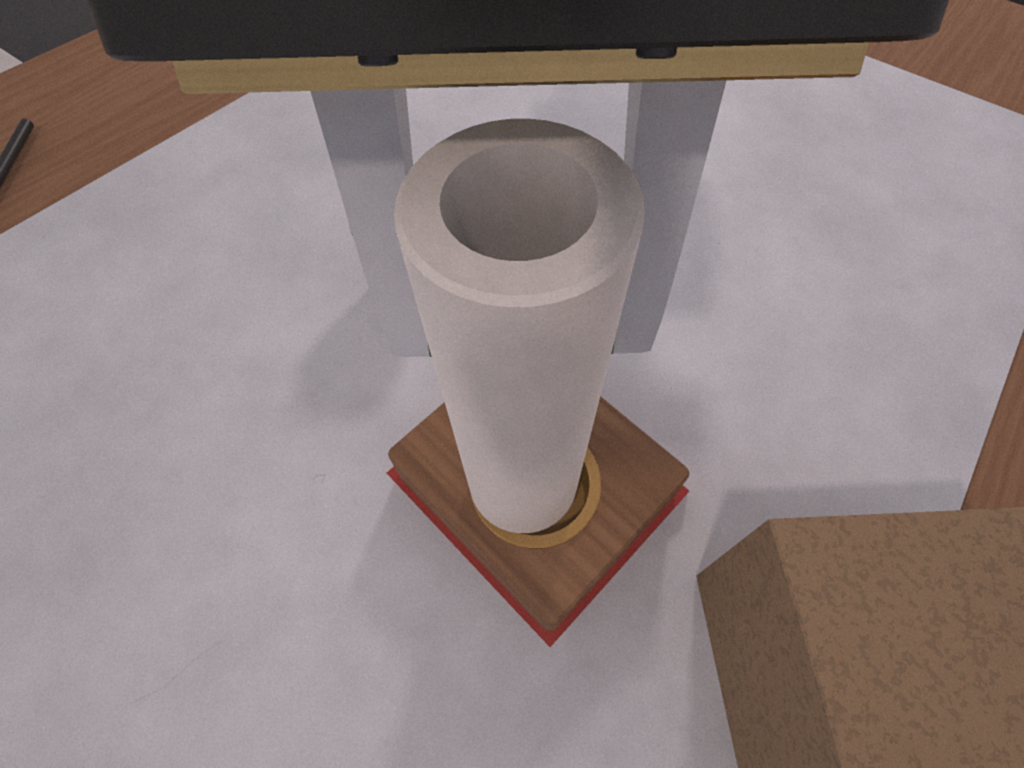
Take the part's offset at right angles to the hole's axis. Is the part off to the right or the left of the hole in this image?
The left
